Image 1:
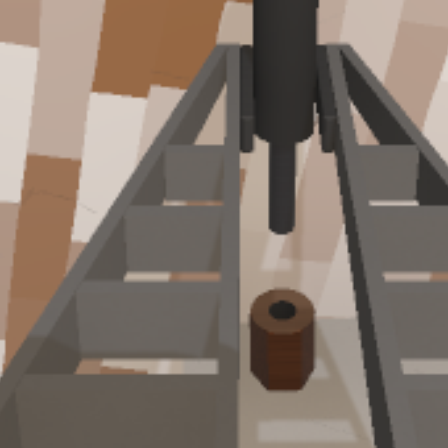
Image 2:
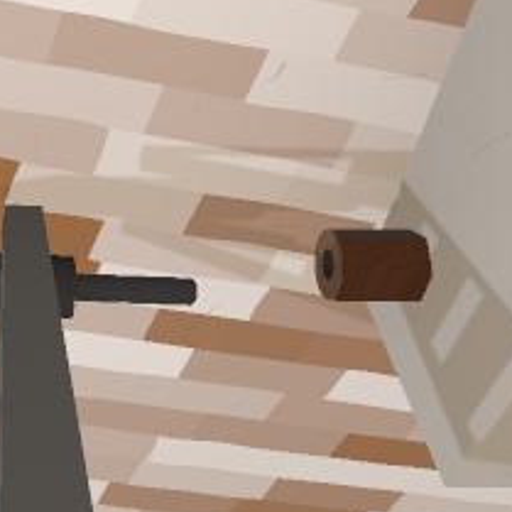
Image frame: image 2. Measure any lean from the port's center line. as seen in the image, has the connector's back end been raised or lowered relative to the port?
it's been raised.

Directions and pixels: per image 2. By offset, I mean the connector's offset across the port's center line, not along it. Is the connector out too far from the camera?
No

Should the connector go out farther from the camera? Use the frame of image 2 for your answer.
Yes

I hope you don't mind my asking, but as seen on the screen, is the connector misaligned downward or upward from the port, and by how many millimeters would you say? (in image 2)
Downward, 4.2 mm
